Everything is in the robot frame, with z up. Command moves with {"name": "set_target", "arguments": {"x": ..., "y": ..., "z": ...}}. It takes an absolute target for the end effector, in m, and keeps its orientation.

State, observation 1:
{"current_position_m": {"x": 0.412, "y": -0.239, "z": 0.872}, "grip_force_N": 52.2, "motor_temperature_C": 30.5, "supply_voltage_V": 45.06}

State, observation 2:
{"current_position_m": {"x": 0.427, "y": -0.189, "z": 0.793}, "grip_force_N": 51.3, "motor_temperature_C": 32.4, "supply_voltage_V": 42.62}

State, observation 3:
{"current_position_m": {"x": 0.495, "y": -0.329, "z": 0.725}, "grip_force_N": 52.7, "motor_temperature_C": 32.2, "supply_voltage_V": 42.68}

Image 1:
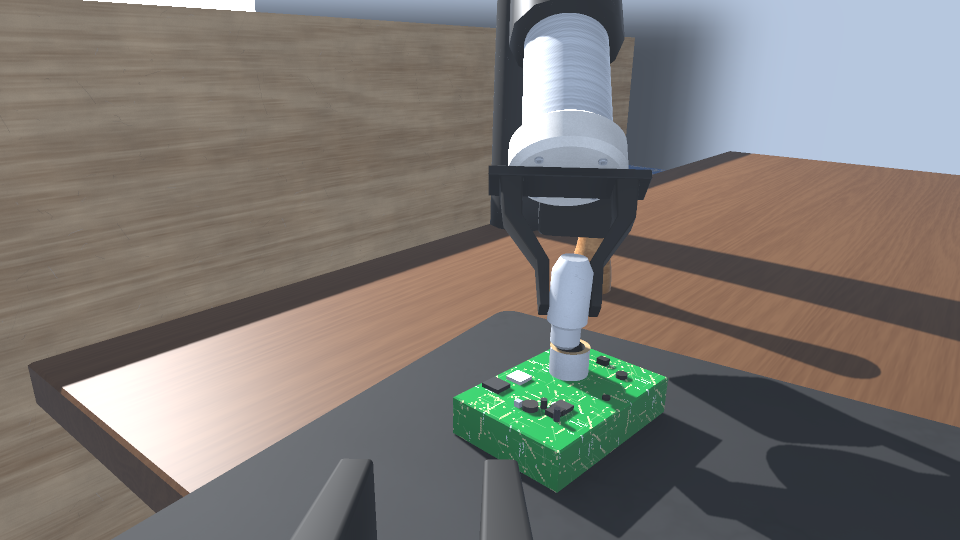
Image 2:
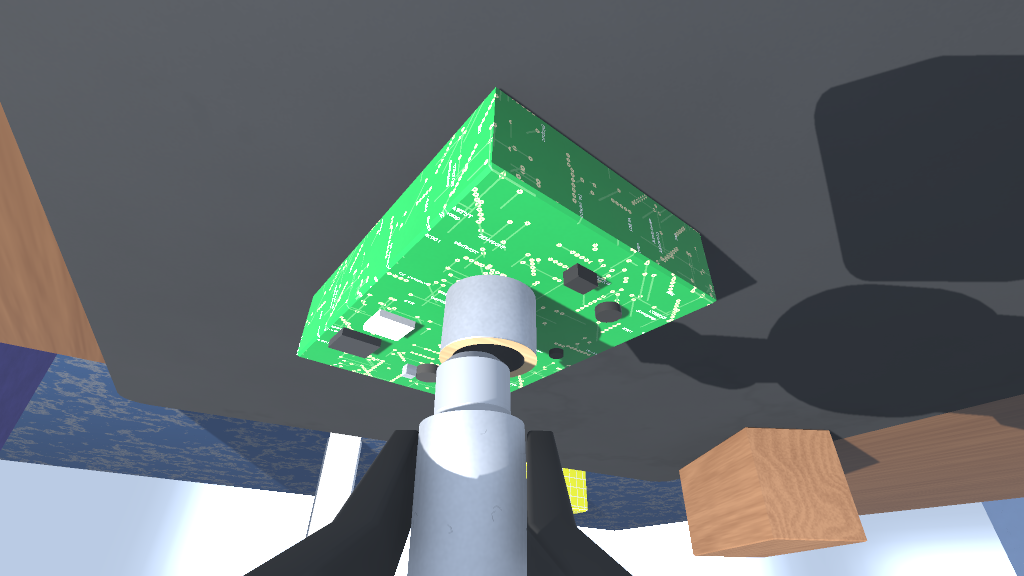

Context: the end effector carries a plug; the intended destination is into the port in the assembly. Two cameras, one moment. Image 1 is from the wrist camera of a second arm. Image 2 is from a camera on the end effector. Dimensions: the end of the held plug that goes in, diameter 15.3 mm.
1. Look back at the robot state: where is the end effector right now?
{"x": 0.495, "y": -0.329, "z": 0.725}
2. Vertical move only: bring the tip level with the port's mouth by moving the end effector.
{"name": "set_target", "arguments": {"x": 0.495, "y": -0.329, "z": 0.725}}
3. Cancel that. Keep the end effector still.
{"name": "set_target", "arguments": {"x": 0.495, "y": -0.329, "z": 0.725}}
